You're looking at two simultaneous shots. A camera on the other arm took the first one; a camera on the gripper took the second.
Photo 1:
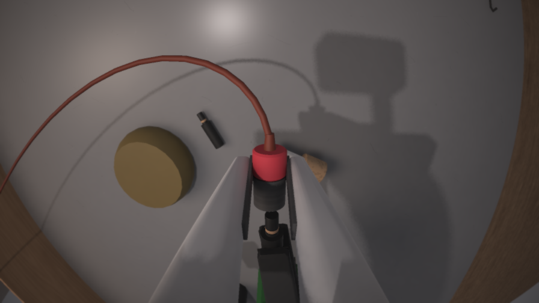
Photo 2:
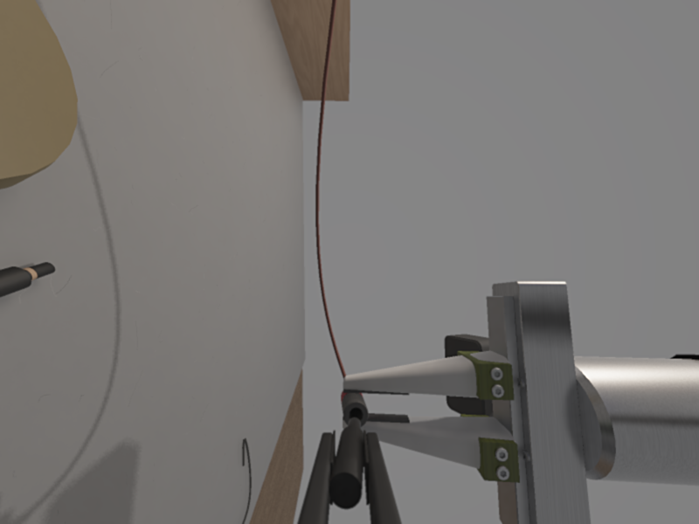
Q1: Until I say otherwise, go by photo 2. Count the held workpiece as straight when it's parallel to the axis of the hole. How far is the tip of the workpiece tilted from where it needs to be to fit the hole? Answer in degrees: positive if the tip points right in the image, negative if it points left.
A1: +10°
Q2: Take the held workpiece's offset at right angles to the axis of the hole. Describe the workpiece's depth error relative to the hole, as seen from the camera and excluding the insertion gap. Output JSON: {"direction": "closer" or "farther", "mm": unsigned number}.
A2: {"direction": "farther", "mm": 1}
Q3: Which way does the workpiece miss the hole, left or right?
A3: left
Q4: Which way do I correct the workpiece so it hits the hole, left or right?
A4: right
